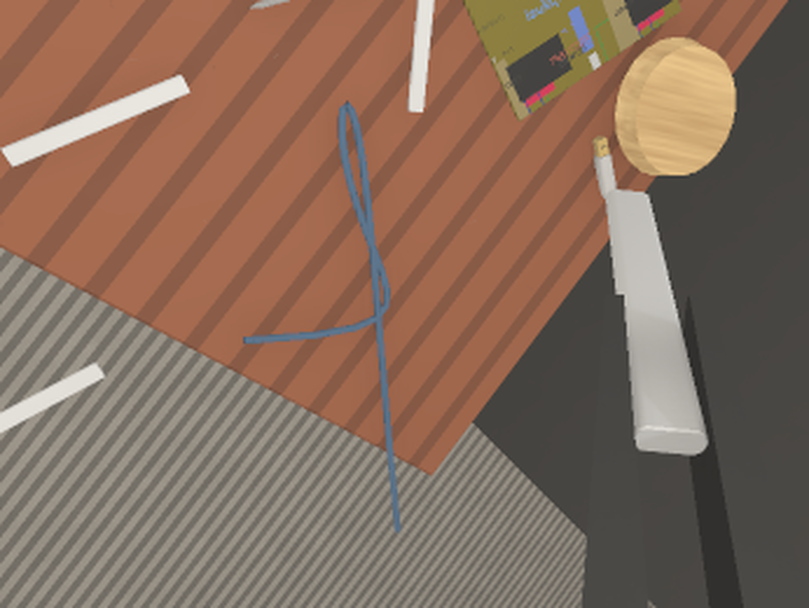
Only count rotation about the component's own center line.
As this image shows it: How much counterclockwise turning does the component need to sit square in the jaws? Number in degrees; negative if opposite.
6
